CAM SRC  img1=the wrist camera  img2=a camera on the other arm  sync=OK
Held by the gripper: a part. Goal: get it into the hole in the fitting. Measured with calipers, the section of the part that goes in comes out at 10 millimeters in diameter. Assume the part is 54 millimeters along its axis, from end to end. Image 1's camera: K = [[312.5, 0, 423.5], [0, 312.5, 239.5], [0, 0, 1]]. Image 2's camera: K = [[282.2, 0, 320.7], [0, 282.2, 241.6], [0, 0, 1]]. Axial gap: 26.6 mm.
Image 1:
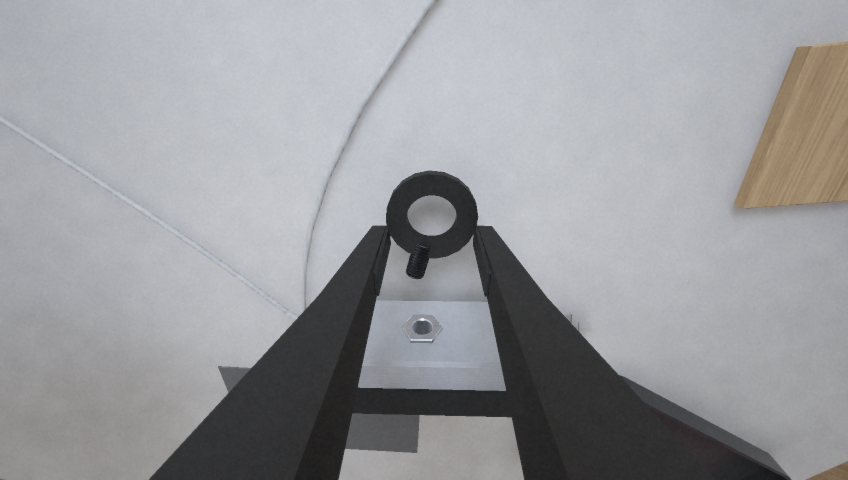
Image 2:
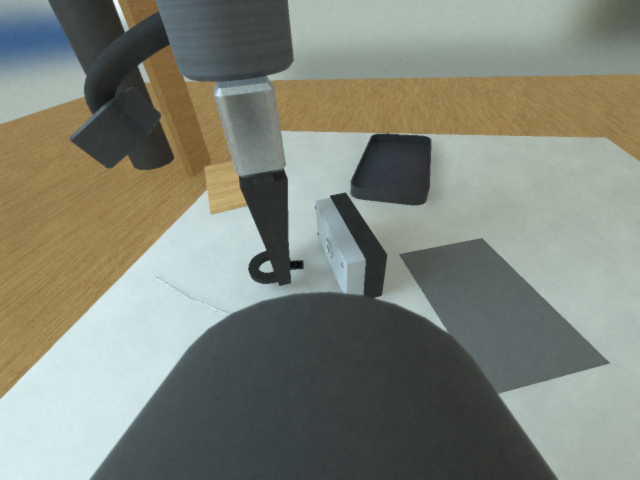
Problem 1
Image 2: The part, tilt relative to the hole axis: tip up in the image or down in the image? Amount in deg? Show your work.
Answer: Tip at (303, 264)
50 mm back along its center line: (253, 266)
If it were straight, that would be at (252, 276)
The difference has a component of 9.0 px up in the image
At about 1.03 px/mm, that's 9.0 / 1.03 = 8.7 mm
Its back end leans asin(8.7 / 50) = 10° that way, so its tip points down in the image
Answer: down, 10°

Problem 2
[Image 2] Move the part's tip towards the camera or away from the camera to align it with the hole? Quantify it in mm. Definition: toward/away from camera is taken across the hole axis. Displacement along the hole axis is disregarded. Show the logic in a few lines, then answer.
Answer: Image 2: tip at (303, 264), hole at (327, 248)
Image 1: tip at (414, 273), hole at (422, 326)
Let g be the gap along the axis, d the offset away from image 2's camera, and s the offset downward in image 2
s ≈ 9.9 mm
In image 2 it looks 26.9 mm out along the axis: 0.98 g + 0.18 d = 26.9
In image 1 it looks -3.3 mm across the axis (right is positive): 0.75 d - 0.66 s = -3.3
Solving: g = 26.7 mm, d = 4.3 mm
Answer: towards, 4.3 mm

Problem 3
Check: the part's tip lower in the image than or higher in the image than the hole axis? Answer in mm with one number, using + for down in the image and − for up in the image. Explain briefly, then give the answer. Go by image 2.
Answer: Tip at (303, 264), hole at (327, 248)
Gap along the axis ≈ 26.6 mm
Pushed straight in, it lands at (329, 258)
Its miss has a component of 9.9 px down in the image
Scale that way ≈ 1.01 px/mm
Offset = 9.9 / 1.01 = 9.8 mm
Answer: +9.8

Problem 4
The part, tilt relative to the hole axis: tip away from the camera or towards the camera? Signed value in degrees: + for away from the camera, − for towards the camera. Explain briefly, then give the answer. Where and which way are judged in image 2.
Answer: If it were straight, the part would be seen about 85° from end-on
It's seen about 96° from end-on
Its back end leans 96 - 85 = 11° away from the camera, so its tip points towards the camera
Answer: -11
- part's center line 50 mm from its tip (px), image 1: (441, 182)
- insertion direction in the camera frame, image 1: [0.01, 0.88, 0.48]
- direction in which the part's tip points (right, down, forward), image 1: [-0.25, 0.85, 0.47]
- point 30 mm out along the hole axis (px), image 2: (298, 255)
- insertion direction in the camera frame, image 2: [0.96, -0.21, 0.16]
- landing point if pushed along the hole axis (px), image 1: (415, 313)

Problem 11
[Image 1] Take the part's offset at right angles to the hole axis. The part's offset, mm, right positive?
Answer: -3.2 mm

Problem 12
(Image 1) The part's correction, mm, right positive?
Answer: 3.2 mm
